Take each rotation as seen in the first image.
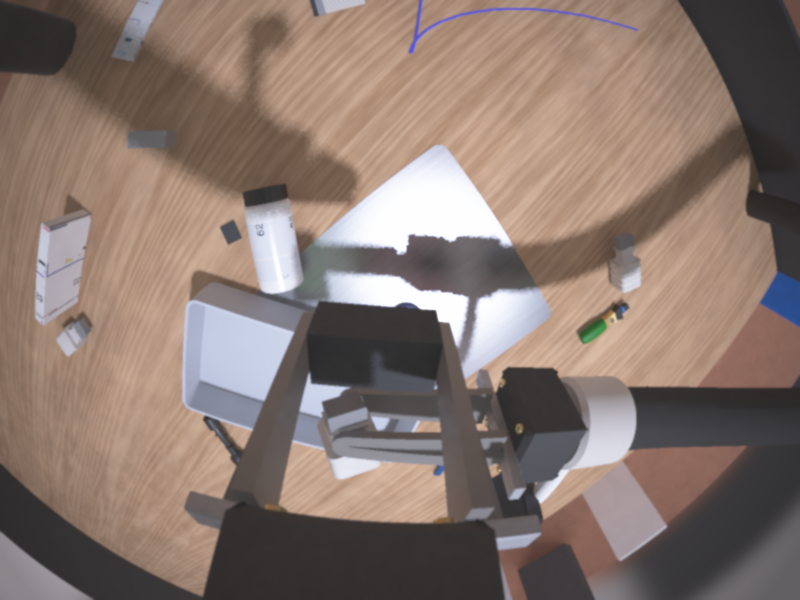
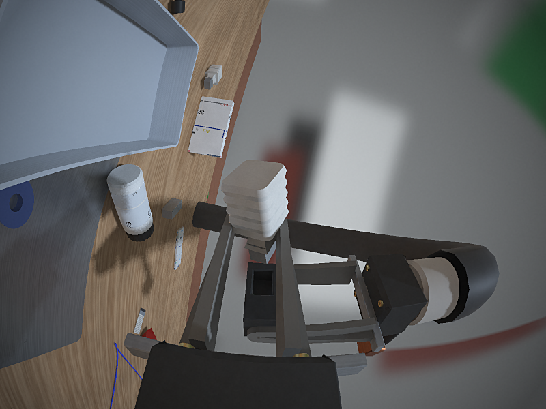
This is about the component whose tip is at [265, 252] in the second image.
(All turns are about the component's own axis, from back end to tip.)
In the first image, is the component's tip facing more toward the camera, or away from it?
toward

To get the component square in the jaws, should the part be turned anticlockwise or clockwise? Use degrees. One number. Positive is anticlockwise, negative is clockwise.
-23.0
